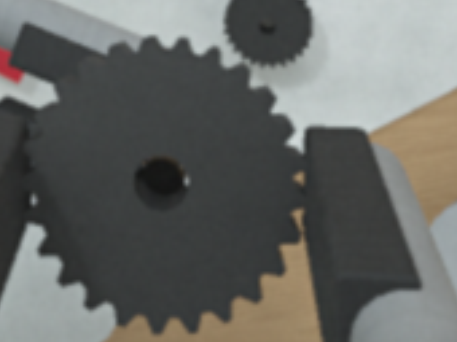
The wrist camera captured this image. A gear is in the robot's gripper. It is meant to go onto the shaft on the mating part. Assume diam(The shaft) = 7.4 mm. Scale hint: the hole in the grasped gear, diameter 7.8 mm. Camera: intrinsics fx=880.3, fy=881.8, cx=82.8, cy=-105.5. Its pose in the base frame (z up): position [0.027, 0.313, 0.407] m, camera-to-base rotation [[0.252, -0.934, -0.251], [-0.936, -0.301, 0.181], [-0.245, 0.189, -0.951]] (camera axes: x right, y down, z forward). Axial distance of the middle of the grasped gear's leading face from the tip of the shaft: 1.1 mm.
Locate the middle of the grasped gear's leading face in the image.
x=165, y=169

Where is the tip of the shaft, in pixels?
x=161, y=181

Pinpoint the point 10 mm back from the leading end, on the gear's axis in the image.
x=161, y=180

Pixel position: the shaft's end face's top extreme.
x=161, y=160

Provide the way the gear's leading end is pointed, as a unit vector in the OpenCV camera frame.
[0.15, 0.13, 0.98]

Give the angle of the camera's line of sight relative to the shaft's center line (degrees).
11

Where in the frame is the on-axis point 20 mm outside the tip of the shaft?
x=152, y=209

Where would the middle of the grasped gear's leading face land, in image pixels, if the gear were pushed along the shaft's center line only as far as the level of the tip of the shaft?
x=165, y=167

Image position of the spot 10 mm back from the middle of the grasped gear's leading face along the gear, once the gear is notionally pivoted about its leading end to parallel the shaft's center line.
x=161, y=180

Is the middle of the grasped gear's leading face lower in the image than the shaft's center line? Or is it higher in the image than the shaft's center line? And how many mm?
2.1 mm higher

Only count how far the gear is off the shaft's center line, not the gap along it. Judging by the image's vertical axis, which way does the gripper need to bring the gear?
Down

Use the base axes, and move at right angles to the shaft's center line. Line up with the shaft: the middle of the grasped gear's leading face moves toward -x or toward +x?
-x

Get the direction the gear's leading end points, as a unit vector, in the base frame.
[-0.33, 0.00, -0.94]

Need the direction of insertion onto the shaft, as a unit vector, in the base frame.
[-0.33, 0.00, -0.94]

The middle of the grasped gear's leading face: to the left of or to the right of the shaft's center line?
right

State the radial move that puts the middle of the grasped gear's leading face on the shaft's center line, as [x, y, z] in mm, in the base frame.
[-2.1, -0.1, 0.8]
